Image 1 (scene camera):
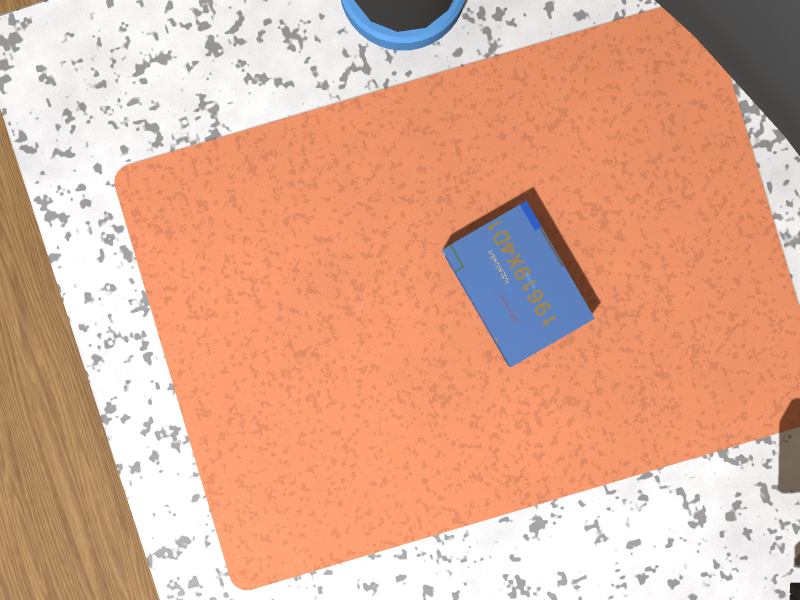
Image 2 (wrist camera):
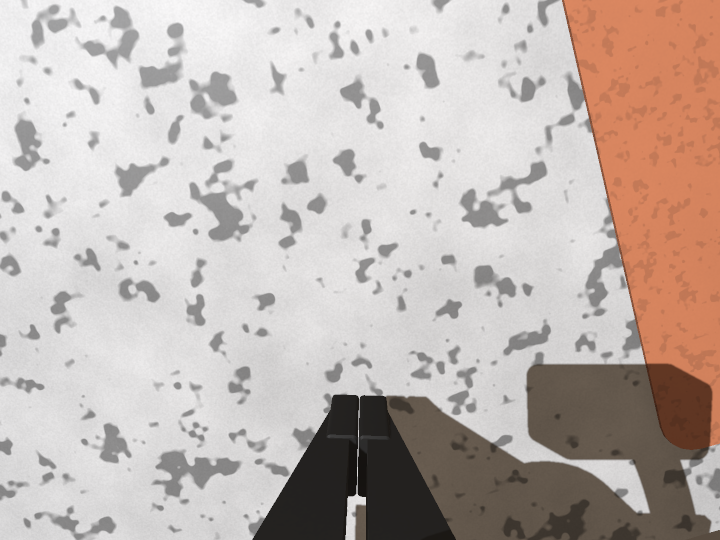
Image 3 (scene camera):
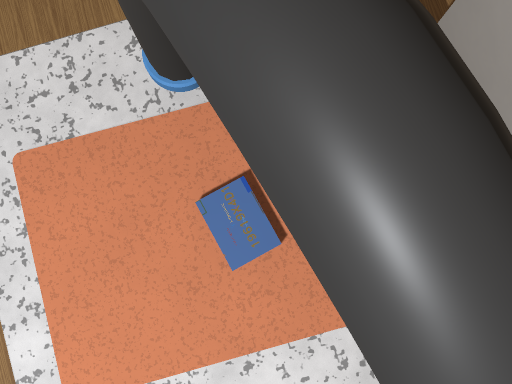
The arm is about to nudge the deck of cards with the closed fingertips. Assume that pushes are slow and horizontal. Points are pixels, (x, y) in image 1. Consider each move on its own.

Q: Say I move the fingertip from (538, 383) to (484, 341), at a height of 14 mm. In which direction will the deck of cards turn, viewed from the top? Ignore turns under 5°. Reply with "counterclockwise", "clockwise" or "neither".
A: clockwise

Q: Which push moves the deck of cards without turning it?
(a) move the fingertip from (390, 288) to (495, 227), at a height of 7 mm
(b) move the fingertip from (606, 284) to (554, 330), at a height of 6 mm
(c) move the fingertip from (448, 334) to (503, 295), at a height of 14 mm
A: (c)

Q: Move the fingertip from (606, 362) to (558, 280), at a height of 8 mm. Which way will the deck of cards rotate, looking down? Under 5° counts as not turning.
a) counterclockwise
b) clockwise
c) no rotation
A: a

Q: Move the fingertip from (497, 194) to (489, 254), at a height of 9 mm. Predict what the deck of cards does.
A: It slides, and turns counterclockwise by about 15° (seen from above).

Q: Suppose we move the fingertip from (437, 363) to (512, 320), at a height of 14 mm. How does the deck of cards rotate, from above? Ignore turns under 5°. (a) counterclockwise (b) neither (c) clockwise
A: a

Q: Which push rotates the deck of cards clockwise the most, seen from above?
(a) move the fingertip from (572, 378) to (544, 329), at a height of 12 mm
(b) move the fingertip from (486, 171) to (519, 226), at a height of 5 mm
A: (b)

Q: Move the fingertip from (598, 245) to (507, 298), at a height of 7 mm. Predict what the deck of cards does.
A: It slides, and turns clockwise by about 30° (seen from above).

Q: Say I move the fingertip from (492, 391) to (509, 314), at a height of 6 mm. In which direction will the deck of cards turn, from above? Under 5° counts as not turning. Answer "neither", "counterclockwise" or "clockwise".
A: counterclockwise

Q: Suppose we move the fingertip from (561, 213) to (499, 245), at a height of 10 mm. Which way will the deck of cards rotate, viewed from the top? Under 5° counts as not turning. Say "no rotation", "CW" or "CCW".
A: CCW

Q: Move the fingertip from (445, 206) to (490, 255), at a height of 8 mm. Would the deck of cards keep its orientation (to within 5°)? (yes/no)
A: yes

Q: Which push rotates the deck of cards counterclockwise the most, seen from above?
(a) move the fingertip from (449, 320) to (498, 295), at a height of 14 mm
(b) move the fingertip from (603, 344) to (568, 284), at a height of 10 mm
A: (b)
